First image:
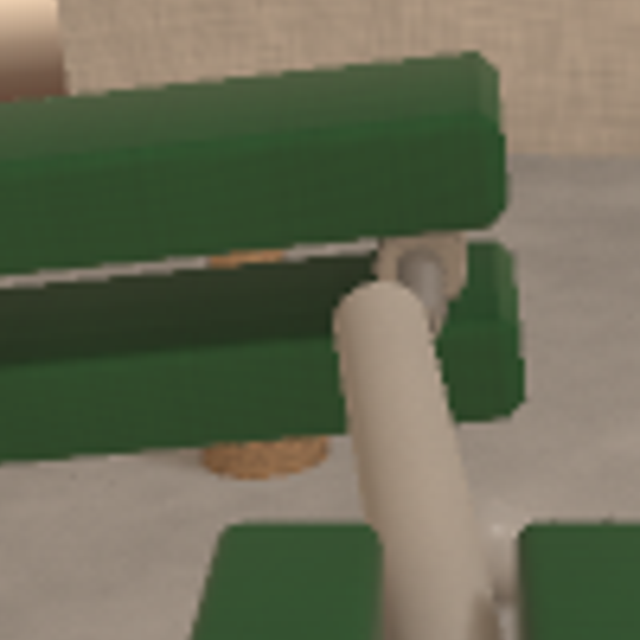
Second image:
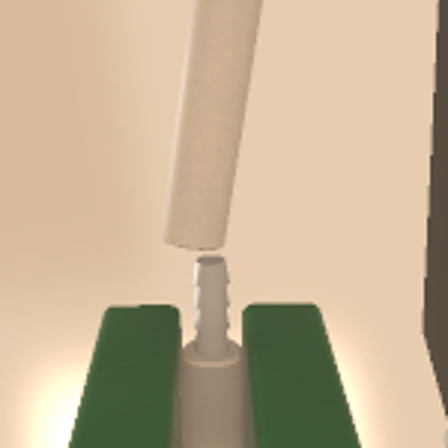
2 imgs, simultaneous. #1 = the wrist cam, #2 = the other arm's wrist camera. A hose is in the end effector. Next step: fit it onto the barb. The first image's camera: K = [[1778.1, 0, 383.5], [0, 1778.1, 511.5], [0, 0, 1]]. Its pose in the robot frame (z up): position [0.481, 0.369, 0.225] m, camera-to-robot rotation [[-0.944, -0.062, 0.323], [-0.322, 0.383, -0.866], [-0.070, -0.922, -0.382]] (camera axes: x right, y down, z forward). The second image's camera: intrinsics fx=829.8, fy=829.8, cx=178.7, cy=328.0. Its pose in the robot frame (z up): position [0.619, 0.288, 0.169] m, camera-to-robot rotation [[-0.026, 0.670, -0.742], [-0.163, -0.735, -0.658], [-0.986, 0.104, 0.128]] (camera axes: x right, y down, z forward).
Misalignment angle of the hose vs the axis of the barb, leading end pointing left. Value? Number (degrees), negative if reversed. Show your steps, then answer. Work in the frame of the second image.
Leading end at (191, 242)
20 mm back along its center line: (215, 79)
If it were straight, that would be at (188, 79)
The difference has a component of 27.4 px right
At about 8.49 px/mm, that's 27.4 / 8.49 = 3.2 mm
Its rear end leans asin(3.2 / 20) = 9° that way, so its leading end points left
Final answer: 9

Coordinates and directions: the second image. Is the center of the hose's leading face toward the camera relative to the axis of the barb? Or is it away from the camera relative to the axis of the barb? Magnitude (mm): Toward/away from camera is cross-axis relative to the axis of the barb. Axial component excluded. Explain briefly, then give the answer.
The second image: leading end at (191, 242), barb at (210, 260)
The first image: leading end at (379, 320), barb at (419, 325)
Let g be the gap along the axis, d the offset away from the second image's camera, and s the offset to the right in the second image
s ≈ -2.4 mm
In the second image it looks 2.3 mm out along the axis: 0.93 g + 0.35 d = 2.3
In the first image it looks -3.5 mm across the axis (right is positive): 0.99 d + 0.14 s = -3.5
Solving: g = 3.7 mm, d = -3.2 mm
Final answer: toward, 3.2 mm

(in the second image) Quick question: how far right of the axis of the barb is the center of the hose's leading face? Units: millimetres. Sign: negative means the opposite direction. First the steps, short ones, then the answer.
Leading end at (191, 242), barb at (210, 260)
Gap along the axis ≈ 3.7 mm
Pushed straight on, it lands at (192, 269)
Its miss has a component of 18.5 px left
Scale that way ≈ 7.67 px/mm
Offset = 18.5 / 7.67 = 2.4 mm
Final answer: -2.4

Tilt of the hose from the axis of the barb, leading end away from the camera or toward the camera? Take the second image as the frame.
toward
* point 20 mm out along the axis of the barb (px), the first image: (416, 424)
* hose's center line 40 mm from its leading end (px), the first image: (438, 618)
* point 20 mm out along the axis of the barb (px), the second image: (208, 106)
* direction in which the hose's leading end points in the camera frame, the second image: [-0.14, 0.94, 0.32]
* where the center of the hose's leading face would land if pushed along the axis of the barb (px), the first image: (381, 304)

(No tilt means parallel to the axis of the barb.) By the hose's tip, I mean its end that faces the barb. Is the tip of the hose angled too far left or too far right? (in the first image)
Too far left

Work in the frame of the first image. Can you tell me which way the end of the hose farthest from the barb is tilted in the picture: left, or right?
Right

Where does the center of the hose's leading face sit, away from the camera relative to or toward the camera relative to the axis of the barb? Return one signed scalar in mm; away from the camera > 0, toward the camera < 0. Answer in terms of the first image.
-1.8

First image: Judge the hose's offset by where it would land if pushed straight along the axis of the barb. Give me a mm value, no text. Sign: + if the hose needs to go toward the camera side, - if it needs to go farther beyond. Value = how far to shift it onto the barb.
-1.8
